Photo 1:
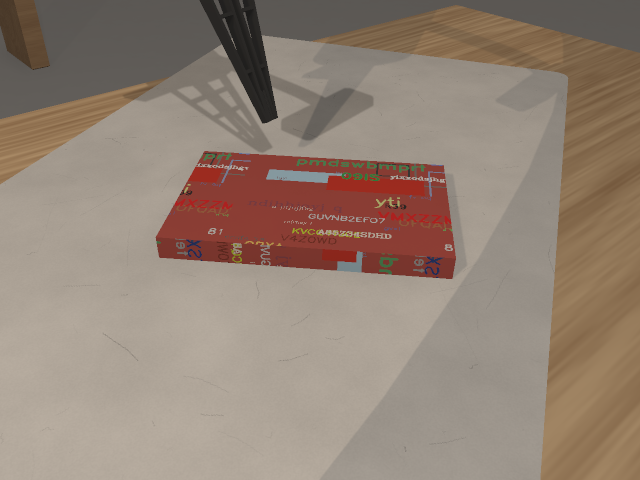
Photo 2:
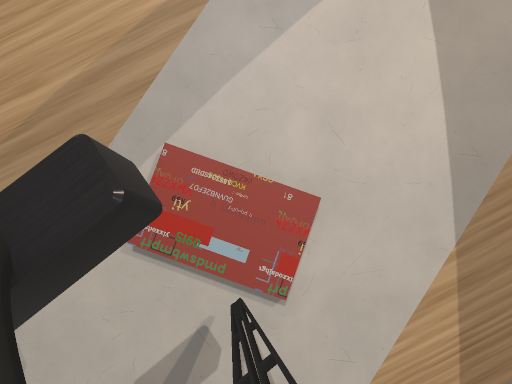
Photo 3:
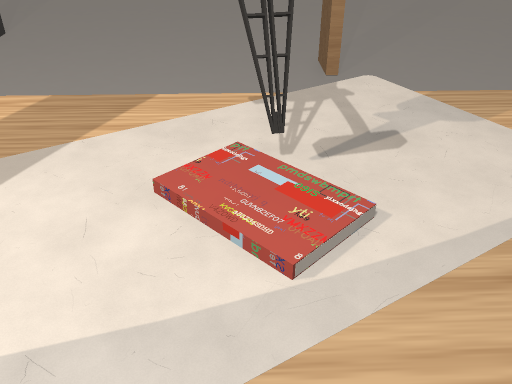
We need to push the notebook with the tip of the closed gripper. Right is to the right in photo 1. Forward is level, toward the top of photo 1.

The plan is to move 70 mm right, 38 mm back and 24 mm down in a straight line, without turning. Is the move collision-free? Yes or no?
No
